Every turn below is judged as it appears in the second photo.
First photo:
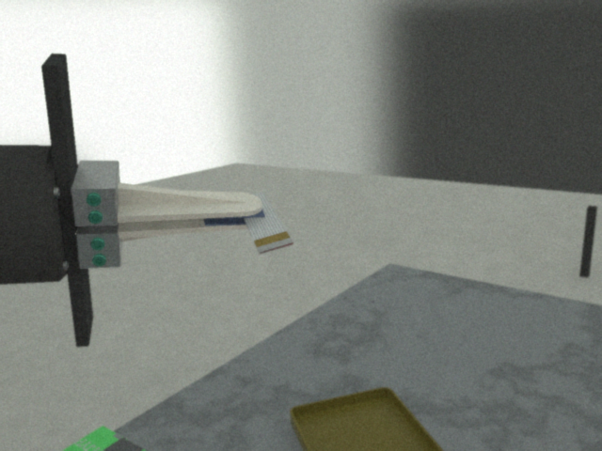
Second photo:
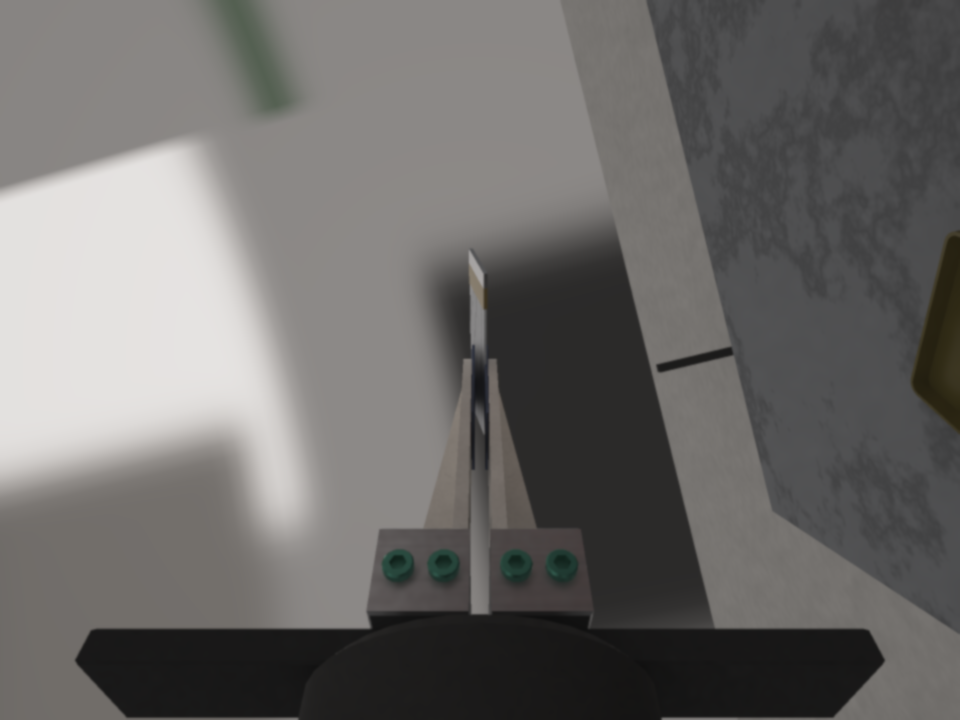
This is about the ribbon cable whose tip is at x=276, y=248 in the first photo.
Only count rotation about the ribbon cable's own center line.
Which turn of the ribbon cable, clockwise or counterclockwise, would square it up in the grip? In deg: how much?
Clockwise, 14°
